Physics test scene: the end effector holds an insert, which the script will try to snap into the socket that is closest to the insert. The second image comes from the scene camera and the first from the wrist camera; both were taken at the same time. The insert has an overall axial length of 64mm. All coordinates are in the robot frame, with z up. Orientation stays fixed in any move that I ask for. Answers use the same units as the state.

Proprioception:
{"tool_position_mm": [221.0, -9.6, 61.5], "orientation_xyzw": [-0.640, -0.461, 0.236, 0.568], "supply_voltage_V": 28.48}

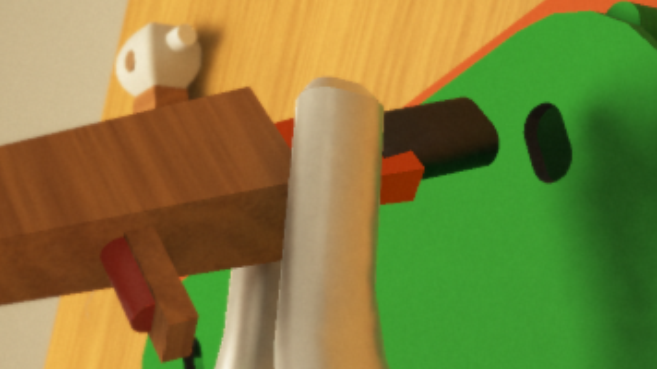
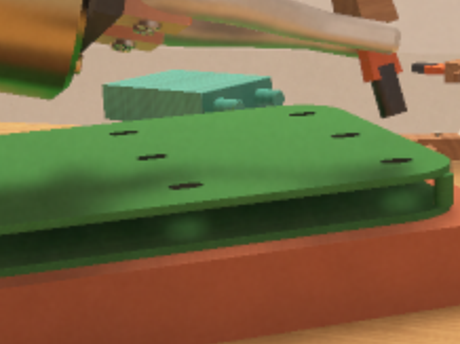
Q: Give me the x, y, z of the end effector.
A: [221.0, -9.6, 61.5]
